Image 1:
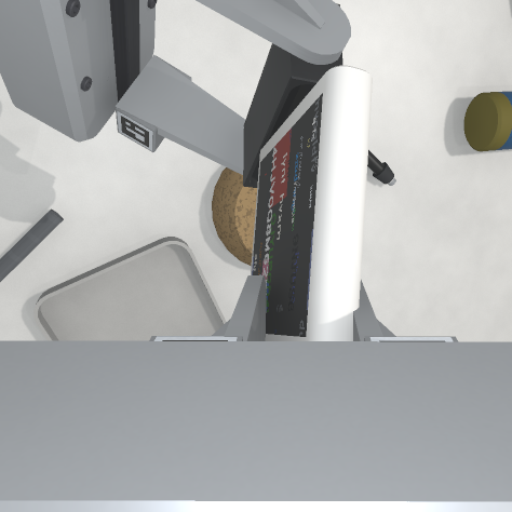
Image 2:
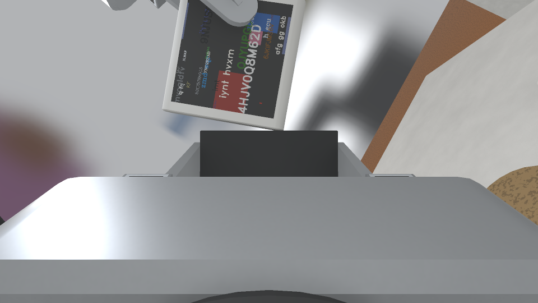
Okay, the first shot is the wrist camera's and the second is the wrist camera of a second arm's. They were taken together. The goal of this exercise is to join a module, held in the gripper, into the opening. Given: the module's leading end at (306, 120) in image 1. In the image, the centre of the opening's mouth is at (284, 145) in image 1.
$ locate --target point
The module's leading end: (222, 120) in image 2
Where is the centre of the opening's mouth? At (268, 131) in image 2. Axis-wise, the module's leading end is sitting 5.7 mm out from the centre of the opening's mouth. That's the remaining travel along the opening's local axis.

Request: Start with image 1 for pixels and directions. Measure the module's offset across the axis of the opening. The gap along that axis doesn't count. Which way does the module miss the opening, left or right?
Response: right
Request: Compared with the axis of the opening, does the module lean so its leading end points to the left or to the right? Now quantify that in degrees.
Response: 5 deg right
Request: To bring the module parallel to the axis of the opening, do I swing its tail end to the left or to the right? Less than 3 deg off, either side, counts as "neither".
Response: Right
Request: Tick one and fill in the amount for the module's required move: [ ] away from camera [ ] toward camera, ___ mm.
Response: Away from camera, 23.4 mm
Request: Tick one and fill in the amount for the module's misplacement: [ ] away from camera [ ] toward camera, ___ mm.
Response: Toward camera, 23.4 mm
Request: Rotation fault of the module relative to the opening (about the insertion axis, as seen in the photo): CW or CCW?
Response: CW
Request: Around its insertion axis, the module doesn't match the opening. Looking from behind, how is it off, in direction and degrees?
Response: Clockwise by 3°
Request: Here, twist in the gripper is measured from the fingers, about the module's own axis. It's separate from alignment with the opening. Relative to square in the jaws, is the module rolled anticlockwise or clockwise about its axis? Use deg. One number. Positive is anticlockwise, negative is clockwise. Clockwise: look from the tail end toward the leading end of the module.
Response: -21
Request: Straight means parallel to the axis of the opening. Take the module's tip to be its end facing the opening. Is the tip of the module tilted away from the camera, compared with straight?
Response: No
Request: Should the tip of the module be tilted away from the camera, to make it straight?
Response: Yes
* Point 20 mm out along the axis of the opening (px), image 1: (285, 200)
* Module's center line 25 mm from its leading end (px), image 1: (300, 205)
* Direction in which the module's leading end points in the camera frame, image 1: [0.07, -0.99, 0.09]
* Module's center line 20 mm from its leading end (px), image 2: (229, 83)
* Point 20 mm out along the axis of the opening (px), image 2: (268, 94)
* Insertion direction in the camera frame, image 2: [0.00, 1.00, -0.02]
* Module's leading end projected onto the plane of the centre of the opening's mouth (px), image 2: (222, 131)
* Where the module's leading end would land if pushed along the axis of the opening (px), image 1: (306, 103)
